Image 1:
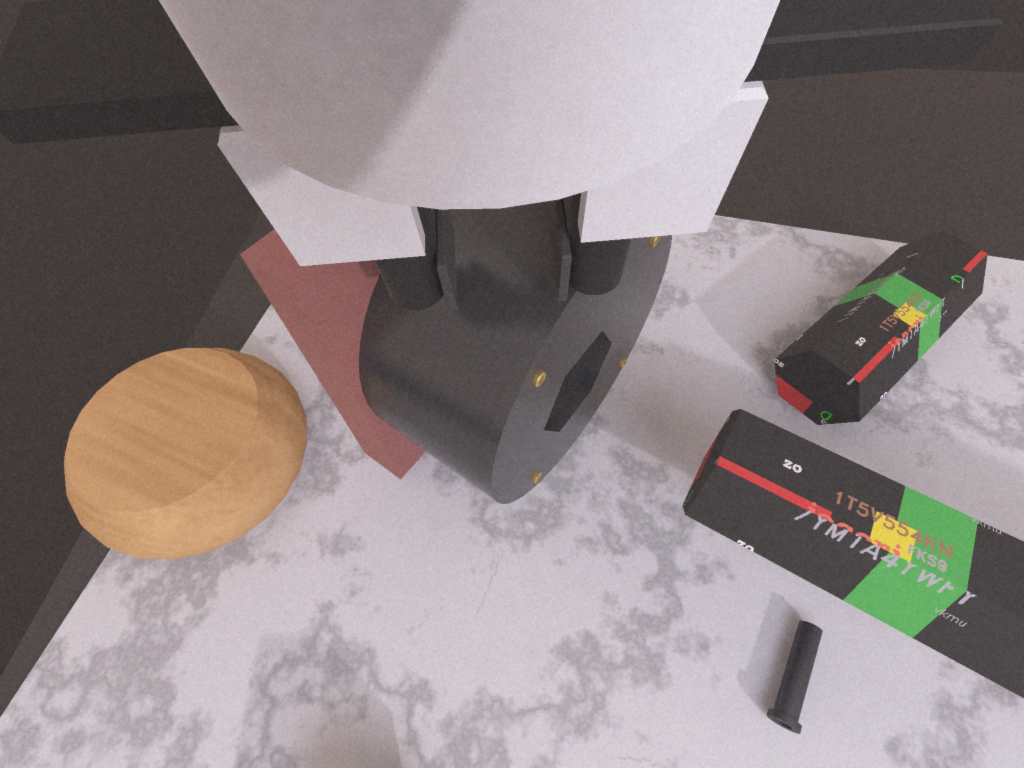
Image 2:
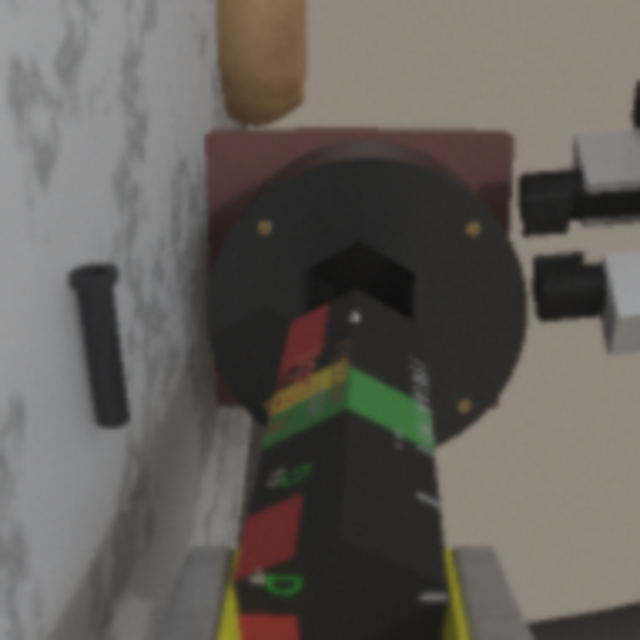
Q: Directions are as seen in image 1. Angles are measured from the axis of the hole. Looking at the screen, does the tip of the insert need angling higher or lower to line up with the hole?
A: Higher

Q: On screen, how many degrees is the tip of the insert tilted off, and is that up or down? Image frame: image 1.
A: 4°, down

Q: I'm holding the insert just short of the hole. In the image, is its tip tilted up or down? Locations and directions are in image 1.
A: Down

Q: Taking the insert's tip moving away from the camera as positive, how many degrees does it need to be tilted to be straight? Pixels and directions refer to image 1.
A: 4°

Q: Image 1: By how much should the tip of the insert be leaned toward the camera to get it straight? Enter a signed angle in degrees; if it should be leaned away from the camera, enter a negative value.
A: -4°
